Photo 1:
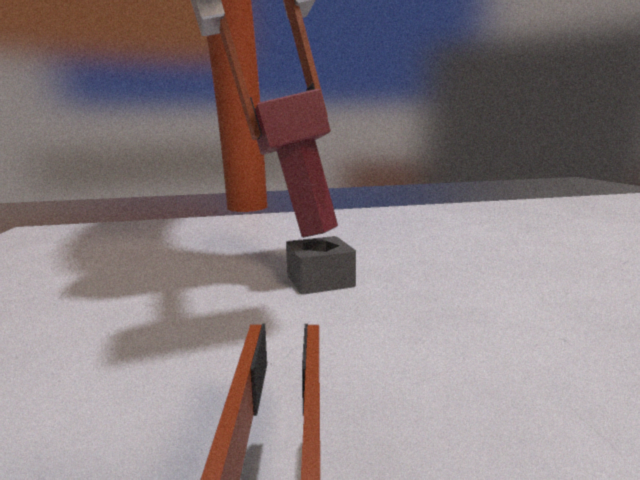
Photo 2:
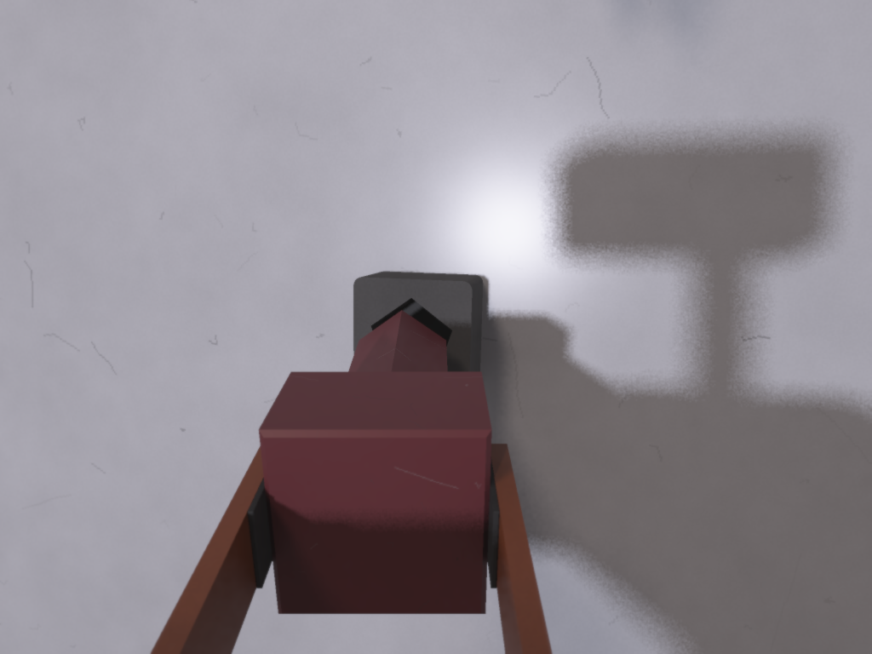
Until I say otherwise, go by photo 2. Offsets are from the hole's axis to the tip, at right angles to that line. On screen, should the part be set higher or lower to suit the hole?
higher

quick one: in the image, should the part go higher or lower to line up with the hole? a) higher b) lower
a

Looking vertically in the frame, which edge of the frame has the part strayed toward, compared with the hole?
The bottom edge

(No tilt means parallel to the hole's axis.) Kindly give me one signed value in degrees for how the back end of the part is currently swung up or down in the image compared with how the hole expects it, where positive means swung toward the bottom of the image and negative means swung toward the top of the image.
+10°

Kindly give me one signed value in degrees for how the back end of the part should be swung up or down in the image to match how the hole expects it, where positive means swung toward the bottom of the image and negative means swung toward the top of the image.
-10°

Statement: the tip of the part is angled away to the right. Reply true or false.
false

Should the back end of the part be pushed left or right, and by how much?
Left, 12°

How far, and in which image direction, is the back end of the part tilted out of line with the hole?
12° to the right
